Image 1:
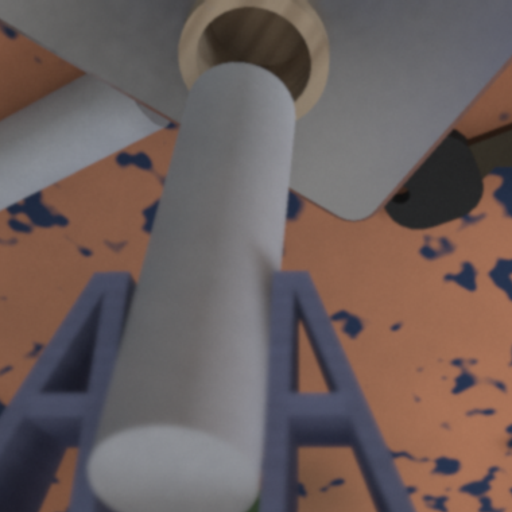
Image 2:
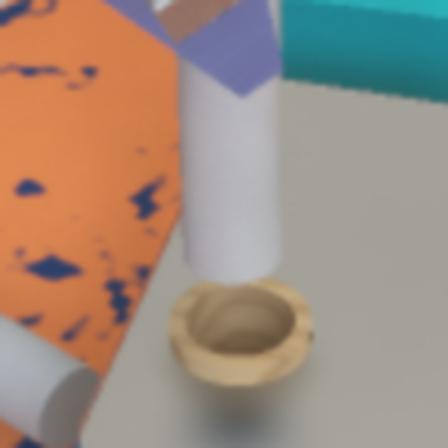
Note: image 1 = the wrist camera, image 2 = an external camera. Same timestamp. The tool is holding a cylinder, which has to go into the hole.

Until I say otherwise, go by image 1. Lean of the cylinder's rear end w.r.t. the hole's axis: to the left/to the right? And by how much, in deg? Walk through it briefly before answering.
Leading end at (241, 113)
50 mm back along its center line: (185, 416)
If it were straight, that would be at (185, 416)
The difference has a component of 0.1 px to the right
At about 12.0 px/mm, that's 0.1 / 12.0 = 0.0 mm
Its rear end leans asin(0.0 / 50) = 0° that way
Answer: 0°
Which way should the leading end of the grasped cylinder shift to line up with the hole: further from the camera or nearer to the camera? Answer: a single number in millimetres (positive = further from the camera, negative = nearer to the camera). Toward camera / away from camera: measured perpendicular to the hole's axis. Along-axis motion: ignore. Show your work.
Image 1: leading end at (241, 113), hole at (253, 63)
Image 2: leading end at (232, 252), hole at (240, 320)
Let g be the gap along the axis, d the offset away from image 1's camera, and s the offset to the right in image 1
s ≈ -0.4 mm
In image 1 it looks 6.1 mm out along the axis: 0.46 g + 0.89 d = 6.1
In image 2 it looks 9.2 mm out along the axis: 0.76 g - 0.06 d - 0.64 s = 9.2
Solving: g = 11.8 mm, d = 0.7 mm
Answer: -0.7
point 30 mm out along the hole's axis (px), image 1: (230, 194)
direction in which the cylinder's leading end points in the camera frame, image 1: [0.01, -0.71, 0.71]
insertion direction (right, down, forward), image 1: [0.01, -0.71, 0.71]
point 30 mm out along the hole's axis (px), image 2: (236, 145)
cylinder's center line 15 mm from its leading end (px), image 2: (230, 163)
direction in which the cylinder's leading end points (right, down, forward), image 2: [0.02, 0.69, 0.72]
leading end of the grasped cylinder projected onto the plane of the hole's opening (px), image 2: (234, 319)
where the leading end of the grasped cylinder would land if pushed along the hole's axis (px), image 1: (249, 67)
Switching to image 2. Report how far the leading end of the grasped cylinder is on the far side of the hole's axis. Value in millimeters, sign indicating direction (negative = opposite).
0.4
